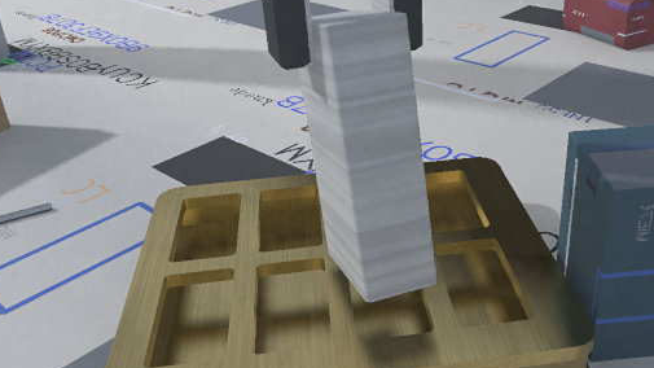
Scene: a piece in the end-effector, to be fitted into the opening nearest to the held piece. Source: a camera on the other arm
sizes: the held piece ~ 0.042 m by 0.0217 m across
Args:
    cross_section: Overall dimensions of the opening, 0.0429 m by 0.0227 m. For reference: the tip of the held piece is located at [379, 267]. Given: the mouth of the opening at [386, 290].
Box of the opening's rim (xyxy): [345, 247, 435, 341]
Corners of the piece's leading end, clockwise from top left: [327, 252], [388, 237], [438, 283], [367, 304]
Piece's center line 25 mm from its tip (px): [368, 190]
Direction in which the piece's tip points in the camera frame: [0.12, 0.95, 0.30]
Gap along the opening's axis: 8.1 mm
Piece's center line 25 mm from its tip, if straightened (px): [375, 197]
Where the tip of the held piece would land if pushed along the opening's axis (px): [380, 288]
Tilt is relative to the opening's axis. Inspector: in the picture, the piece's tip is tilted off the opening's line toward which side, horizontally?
Right
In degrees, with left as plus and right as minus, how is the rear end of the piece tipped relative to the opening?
+4.3°
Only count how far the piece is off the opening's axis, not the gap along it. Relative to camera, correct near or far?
Near
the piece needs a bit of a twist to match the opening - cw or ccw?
cw
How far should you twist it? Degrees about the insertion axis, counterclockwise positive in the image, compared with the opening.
-13.2
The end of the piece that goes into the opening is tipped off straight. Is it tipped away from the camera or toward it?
toward
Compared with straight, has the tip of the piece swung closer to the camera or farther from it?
closer
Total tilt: 12.7°
